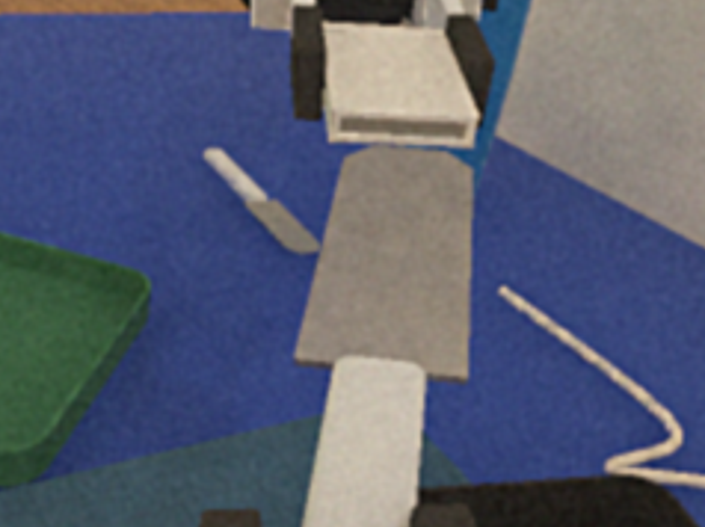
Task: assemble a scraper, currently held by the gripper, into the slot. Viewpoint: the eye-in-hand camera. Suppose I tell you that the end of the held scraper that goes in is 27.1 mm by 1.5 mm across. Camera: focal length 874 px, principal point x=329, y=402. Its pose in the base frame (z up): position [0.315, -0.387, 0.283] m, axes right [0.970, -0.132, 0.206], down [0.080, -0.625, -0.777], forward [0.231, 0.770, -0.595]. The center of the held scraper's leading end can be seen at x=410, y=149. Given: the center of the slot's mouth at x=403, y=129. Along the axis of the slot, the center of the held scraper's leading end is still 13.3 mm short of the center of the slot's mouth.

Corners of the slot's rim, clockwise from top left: x=341, y=118, x=467, y=124, x=464, y=139, x=339, y=133
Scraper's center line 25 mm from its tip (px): x=402, y=208
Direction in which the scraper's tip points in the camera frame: [0.13, -0.68, 0.72]
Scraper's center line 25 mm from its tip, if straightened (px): x=427, y=210
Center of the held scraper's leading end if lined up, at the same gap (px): x=411, y=157
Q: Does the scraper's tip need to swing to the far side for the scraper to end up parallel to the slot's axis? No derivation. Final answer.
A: No
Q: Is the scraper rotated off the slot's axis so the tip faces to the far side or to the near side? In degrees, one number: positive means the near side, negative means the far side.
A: -4
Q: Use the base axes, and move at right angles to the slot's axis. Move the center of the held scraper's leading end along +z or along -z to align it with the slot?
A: -z
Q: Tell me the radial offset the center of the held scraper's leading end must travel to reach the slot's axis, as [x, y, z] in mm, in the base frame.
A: [0.8, 0.1, -1.9]
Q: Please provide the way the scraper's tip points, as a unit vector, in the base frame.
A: [0.24, 0.96, 0.12]
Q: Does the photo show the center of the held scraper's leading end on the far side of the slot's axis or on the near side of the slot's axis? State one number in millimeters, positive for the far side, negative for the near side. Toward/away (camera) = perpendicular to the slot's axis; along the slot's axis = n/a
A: -2.0
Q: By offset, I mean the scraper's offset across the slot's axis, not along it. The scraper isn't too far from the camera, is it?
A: No, it isn't.
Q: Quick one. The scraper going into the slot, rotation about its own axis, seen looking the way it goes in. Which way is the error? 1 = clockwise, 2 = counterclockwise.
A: 2
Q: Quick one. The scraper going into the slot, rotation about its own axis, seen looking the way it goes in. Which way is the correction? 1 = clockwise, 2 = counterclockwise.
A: 1
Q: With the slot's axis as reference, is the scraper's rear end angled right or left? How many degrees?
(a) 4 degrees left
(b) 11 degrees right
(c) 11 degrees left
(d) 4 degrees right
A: c
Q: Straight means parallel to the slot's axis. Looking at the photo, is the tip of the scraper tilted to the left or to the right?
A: To the right.
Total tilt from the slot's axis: 11 degrees
